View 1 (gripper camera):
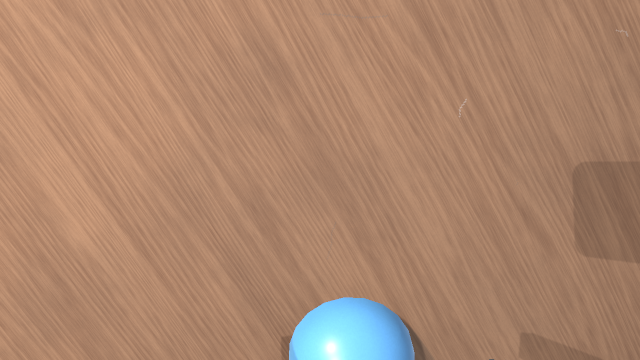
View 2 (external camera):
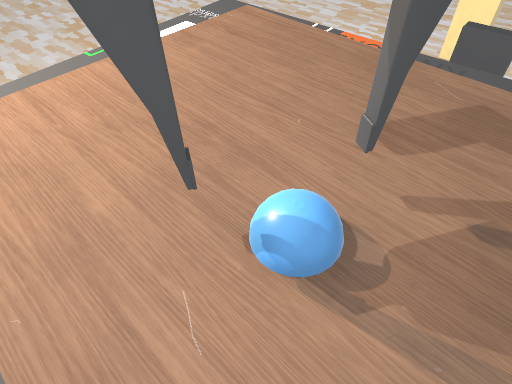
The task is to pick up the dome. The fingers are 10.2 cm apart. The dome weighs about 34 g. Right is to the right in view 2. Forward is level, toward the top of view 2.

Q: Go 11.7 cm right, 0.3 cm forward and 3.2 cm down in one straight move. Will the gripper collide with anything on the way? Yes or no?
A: Yes
